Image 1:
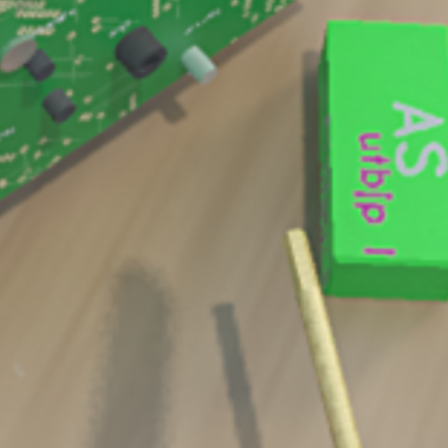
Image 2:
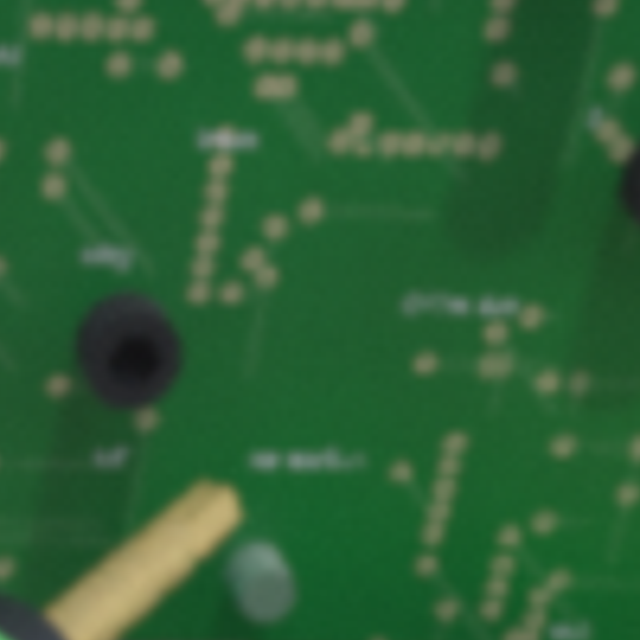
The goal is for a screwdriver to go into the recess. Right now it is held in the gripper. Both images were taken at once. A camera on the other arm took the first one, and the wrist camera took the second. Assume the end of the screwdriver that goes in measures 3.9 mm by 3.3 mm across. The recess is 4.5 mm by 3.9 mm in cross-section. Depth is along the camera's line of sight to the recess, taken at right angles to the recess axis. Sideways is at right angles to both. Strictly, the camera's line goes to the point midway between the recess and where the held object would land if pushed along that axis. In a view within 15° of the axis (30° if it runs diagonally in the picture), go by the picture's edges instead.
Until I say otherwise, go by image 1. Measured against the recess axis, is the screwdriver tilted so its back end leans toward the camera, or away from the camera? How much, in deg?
13° toward
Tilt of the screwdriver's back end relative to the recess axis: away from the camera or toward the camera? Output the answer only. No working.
toward
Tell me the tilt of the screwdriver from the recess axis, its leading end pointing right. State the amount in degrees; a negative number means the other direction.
25
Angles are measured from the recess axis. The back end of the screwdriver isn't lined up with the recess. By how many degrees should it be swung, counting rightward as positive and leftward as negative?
+25°
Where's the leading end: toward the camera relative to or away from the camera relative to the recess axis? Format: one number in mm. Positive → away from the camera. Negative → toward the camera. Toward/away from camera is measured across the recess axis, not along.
-2.5
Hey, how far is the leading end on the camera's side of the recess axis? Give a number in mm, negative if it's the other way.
2.5
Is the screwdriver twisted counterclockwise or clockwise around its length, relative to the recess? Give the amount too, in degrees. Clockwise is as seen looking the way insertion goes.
Hard to tell from this view: somewhere between 23° clockwise and 8° counterclockwise. A closer look or another angle would help.
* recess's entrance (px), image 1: (150, 64)
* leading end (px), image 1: (292, 234)
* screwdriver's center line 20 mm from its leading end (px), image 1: (324, 355)
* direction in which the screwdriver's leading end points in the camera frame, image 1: [-0.21, -0.75, 0.62]
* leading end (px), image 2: (212, 510)
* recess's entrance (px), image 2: (134, 361)
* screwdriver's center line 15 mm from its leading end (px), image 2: (142, 571)
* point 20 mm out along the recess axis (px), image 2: (181, 445)
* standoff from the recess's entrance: 39.6 mm
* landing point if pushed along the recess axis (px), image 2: (114, 334)
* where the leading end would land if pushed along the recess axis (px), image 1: (141, 63)
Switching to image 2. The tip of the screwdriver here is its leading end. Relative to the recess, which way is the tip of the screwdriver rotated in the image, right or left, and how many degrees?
Right, 20 degrees
